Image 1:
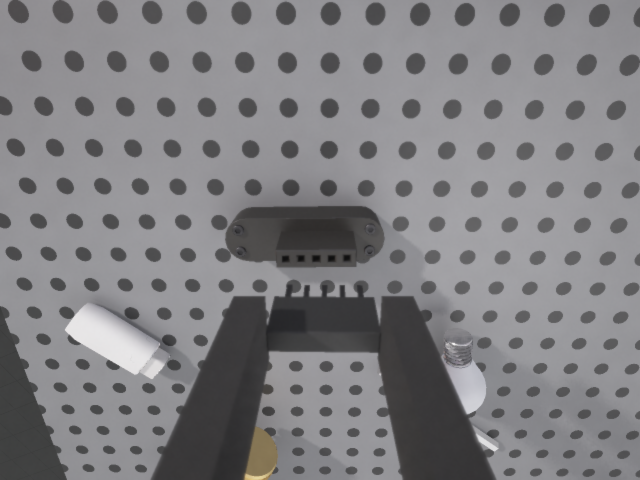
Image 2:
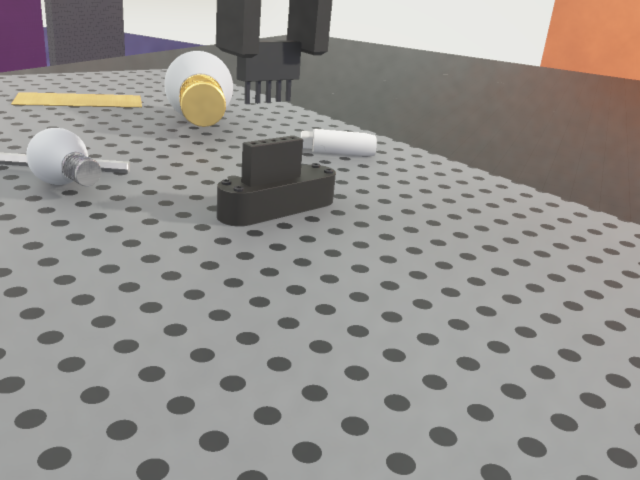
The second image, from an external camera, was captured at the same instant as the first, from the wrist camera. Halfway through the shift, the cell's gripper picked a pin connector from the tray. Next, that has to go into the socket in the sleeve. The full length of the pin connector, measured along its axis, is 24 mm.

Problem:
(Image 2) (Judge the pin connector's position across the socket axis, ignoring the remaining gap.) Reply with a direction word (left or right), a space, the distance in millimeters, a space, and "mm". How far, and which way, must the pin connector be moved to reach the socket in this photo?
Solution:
right 3.2 mm
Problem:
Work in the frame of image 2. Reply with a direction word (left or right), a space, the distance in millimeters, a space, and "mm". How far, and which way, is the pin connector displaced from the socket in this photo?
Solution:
left 3.2 mm
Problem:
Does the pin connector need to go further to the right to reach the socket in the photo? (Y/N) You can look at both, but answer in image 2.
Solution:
Y
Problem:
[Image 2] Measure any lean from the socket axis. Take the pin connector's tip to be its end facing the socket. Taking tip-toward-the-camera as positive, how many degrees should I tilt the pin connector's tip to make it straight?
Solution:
-2 degrees
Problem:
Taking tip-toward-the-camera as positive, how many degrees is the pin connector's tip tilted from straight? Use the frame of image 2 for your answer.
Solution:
2 degrees
